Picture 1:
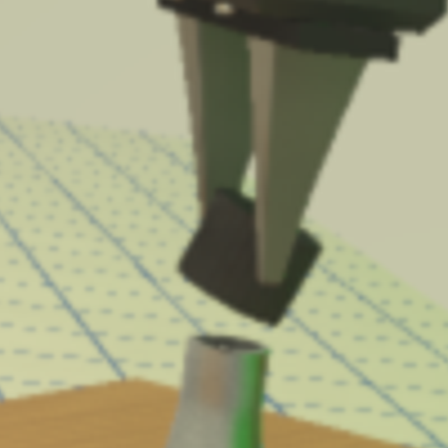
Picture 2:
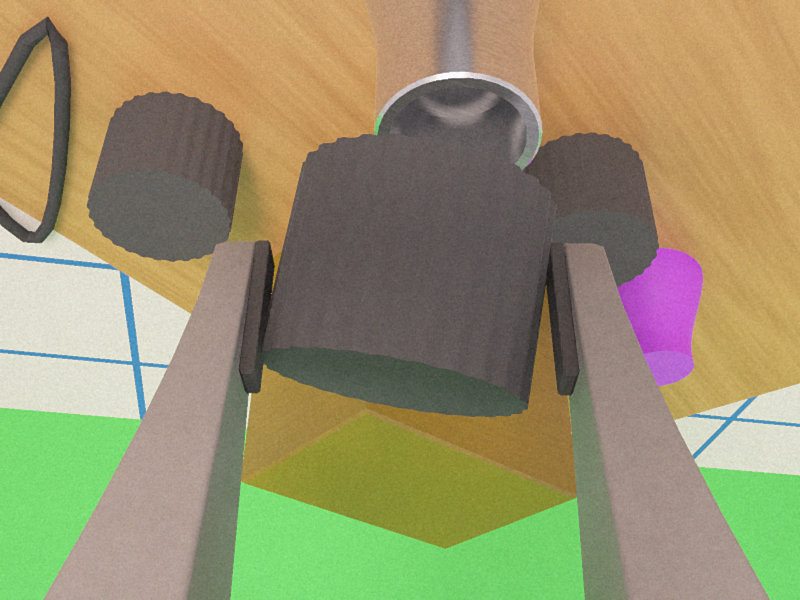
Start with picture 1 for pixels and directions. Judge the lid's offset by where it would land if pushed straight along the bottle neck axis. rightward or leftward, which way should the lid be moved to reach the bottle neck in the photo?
rightward
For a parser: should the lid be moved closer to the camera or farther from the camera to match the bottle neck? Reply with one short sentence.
It should be moved farther from the camera.
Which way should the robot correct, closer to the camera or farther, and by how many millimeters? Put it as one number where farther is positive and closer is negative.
+4.6 mm
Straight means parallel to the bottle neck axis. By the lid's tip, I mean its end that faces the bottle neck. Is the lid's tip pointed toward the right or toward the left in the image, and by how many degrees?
Toward the left, 22°
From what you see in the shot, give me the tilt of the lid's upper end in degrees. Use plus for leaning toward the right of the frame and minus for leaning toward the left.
22°
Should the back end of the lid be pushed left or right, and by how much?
Left, 22°
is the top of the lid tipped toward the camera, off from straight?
yes
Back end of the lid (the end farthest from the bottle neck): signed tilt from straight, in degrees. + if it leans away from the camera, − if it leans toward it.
-2°
